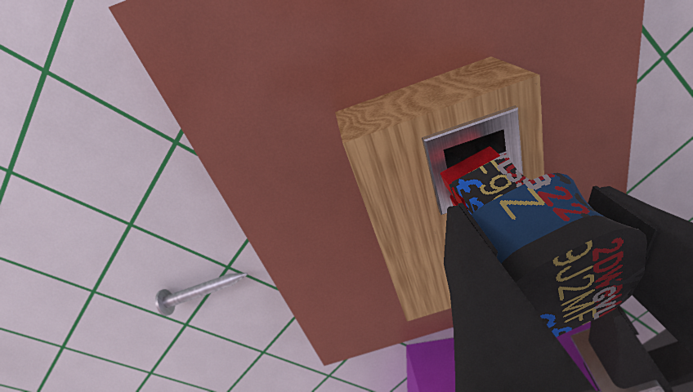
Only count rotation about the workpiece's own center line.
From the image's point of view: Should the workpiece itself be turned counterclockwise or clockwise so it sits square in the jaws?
clockwise
